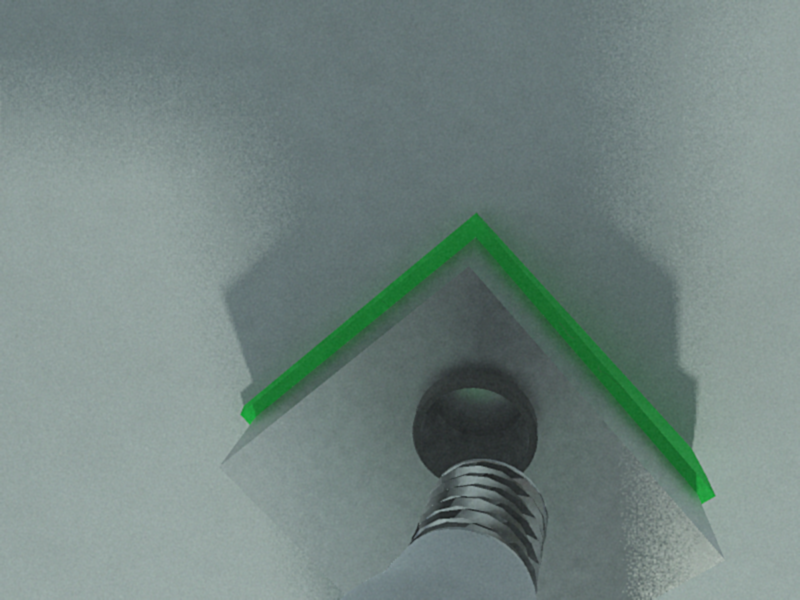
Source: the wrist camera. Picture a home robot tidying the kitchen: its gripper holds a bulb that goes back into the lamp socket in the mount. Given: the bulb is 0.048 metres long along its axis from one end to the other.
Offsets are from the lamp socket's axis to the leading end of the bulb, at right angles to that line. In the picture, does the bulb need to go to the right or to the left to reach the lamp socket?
It needs to go to the left.
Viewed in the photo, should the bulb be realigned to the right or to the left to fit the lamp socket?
Left
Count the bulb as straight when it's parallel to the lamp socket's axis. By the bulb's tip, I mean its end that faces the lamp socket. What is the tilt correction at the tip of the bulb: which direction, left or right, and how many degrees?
Left, 8°
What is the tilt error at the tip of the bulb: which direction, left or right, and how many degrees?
Right, 8°
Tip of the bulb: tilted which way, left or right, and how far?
8° to the right
